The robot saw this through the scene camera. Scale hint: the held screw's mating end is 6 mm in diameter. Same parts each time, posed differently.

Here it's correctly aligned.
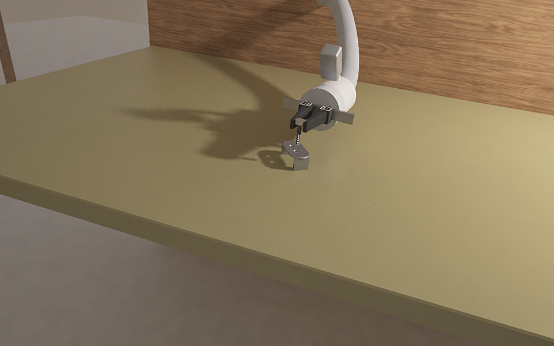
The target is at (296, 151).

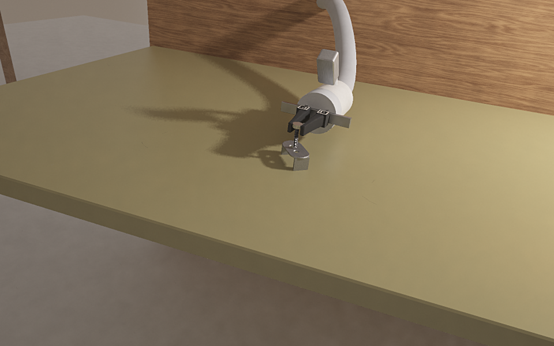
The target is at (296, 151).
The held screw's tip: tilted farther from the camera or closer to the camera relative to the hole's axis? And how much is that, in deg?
0°
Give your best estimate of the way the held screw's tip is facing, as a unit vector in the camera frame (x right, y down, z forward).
[-0.09, 0.87, 0.48]
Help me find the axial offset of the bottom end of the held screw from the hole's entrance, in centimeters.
0.27

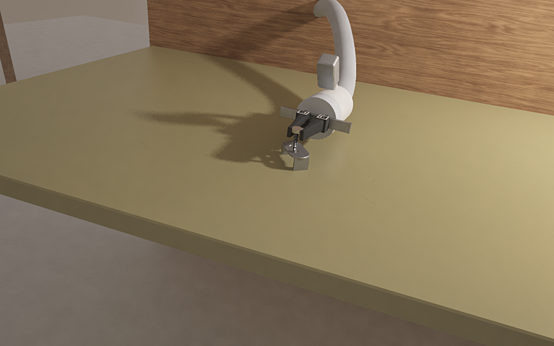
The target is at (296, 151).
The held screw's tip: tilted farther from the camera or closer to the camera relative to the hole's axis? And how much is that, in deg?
2° farther
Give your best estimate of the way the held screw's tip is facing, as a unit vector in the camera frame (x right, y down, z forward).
[-0.09, 0.86, 0.51]
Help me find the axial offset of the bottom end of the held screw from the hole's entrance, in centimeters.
0.13

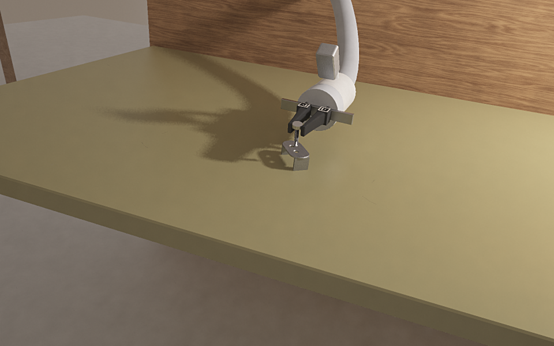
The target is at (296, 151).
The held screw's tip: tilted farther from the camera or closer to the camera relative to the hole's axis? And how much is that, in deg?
11° farther
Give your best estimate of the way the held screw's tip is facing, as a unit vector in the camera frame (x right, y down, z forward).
[-0.03, 0.77, 0.64]
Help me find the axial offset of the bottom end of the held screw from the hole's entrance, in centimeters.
0.96

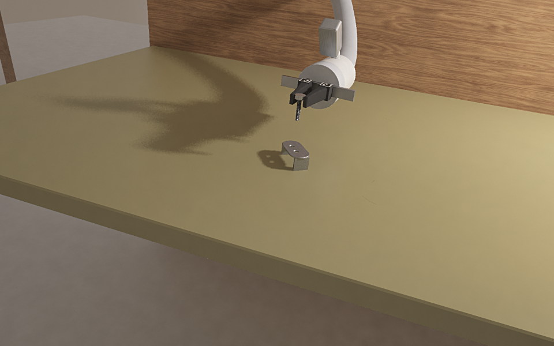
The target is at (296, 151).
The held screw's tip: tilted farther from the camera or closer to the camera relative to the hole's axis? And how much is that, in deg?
0°
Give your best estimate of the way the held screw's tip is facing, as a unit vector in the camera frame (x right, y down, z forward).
[-0.09, 0.87, 0.48]
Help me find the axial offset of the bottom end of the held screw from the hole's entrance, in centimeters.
4.68

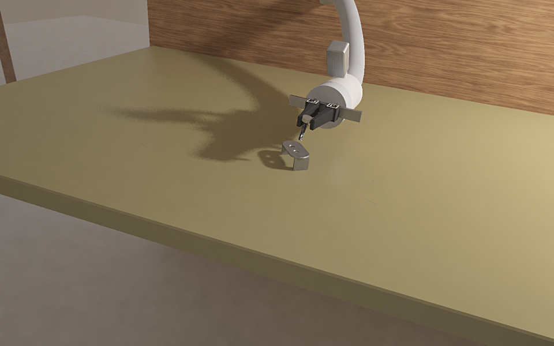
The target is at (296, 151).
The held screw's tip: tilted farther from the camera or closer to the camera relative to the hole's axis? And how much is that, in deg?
6° farther
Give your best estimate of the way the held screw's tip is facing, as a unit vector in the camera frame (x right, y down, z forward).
[-0.26, 0.78, 0.57]
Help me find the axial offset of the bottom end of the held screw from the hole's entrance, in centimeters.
2.01

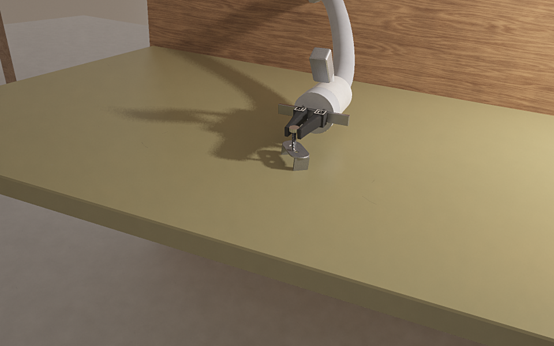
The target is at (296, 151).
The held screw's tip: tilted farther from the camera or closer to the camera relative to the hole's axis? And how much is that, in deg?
2° farther
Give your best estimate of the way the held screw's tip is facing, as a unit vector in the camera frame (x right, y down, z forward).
[0.00, 0.86, 0.51]
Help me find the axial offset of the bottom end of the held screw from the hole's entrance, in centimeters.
0.04

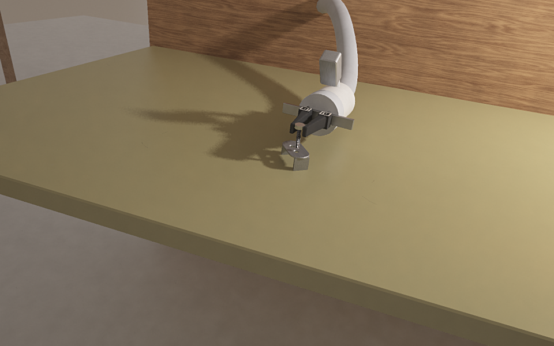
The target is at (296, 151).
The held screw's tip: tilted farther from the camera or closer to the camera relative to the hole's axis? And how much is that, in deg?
1° farther
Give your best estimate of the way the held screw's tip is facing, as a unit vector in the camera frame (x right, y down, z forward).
[-0.08, 0.86, 0.50]
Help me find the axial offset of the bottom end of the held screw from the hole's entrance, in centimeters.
0.51
